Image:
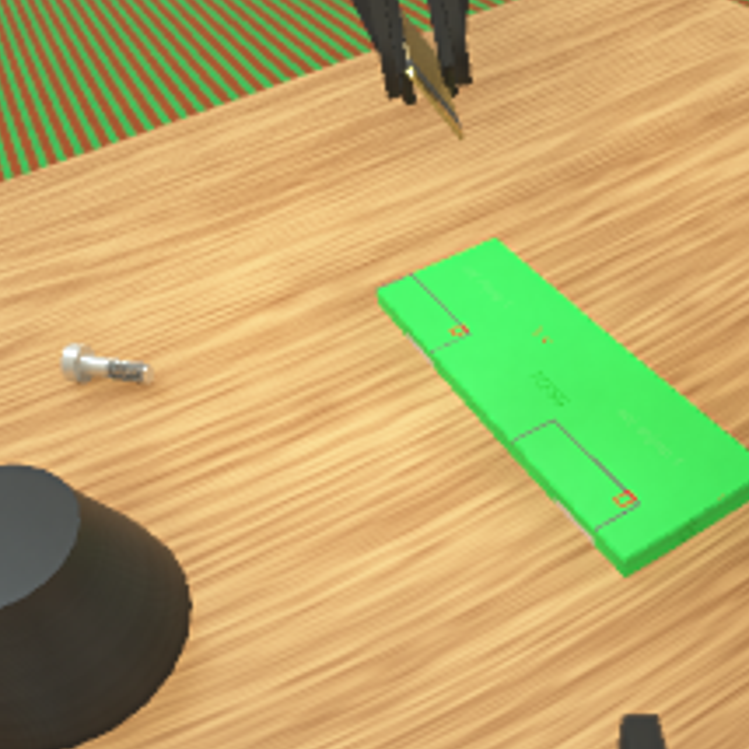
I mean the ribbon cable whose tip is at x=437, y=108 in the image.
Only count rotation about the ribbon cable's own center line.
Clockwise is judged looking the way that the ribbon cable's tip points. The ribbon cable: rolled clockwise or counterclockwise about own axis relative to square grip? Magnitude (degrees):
28 degrees clockwise

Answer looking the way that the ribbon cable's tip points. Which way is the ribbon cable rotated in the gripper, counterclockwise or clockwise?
clockwise

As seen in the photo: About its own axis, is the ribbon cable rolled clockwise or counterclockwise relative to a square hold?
counterclockwise

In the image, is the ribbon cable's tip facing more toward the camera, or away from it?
toward

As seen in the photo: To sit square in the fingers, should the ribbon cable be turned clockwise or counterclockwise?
clockwise
